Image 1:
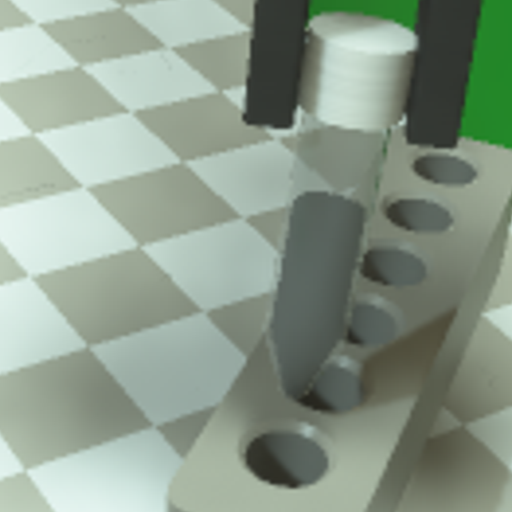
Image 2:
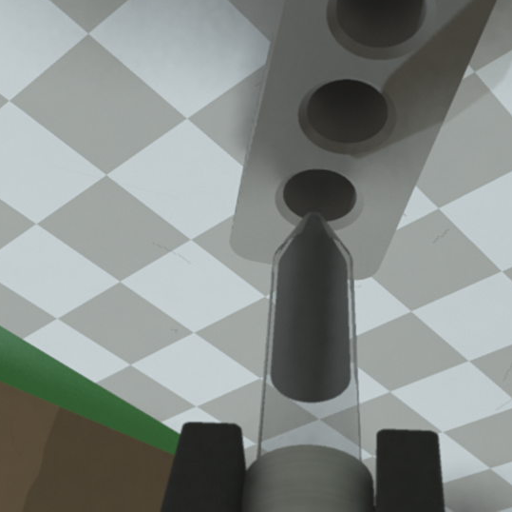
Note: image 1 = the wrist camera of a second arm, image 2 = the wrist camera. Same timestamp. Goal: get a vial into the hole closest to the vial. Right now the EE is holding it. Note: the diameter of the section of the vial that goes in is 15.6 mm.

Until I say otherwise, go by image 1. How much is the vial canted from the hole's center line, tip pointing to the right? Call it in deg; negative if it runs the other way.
-3
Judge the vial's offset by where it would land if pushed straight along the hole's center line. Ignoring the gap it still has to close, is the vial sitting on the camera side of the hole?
No
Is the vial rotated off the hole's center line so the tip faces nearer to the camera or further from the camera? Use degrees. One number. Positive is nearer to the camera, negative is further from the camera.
7
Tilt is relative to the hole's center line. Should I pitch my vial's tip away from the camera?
Yes.
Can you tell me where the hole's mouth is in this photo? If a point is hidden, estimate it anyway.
[287, 452]
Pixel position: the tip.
[292, 396]
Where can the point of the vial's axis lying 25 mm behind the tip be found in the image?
[314, 285]
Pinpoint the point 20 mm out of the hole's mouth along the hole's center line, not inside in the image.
[298, 373]
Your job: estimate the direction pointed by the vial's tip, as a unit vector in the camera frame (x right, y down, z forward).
[-0.14, 0.84, 0.52]
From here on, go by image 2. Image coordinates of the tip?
[313, 218]
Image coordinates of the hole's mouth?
[319, 201]
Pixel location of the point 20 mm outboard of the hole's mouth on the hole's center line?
[314, 271]
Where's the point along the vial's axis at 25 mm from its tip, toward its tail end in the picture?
[311, 306]
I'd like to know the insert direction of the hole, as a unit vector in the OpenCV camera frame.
[0.07, -0.66, 0.74]
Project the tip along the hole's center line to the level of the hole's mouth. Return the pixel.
[316, 184]
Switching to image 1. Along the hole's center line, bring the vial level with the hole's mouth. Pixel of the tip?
[287, 435]
